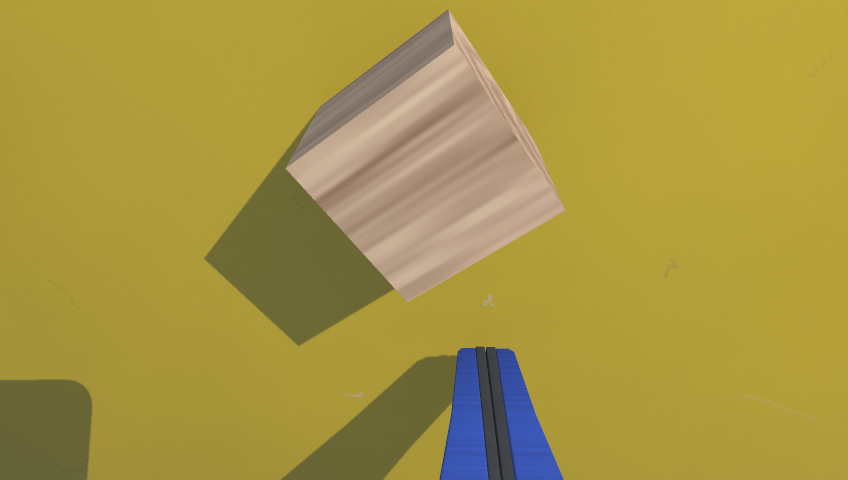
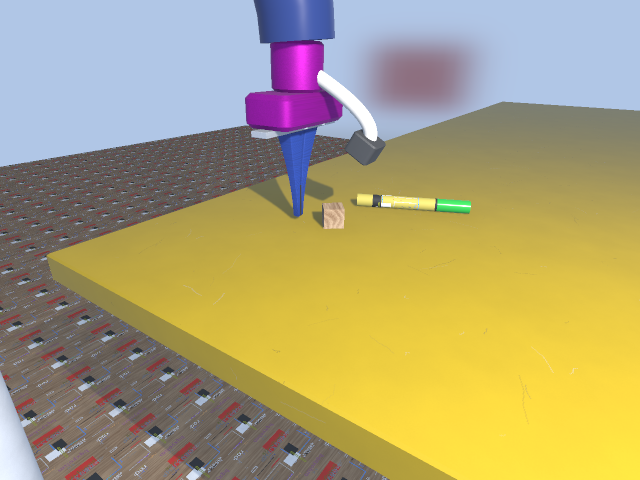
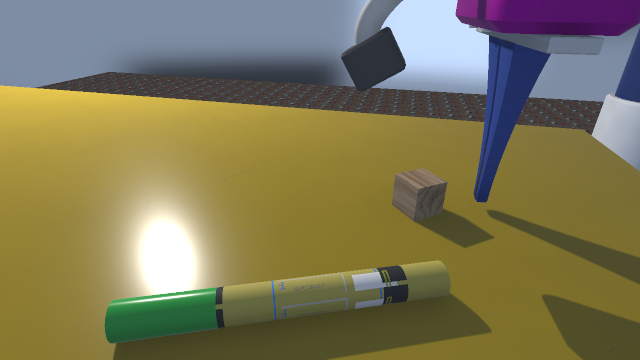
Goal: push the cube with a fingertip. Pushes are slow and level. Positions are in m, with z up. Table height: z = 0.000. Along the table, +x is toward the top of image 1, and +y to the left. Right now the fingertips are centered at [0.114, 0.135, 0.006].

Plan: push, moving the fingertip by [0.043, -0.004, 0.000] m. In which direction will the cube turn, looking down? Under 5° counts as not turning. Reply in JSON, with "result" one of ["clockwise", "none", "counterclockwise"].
{"result": "counterclockwise"}

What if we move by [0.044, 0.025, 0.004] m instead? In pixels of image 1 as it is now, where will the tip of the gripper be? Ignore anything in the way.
[316, 129]
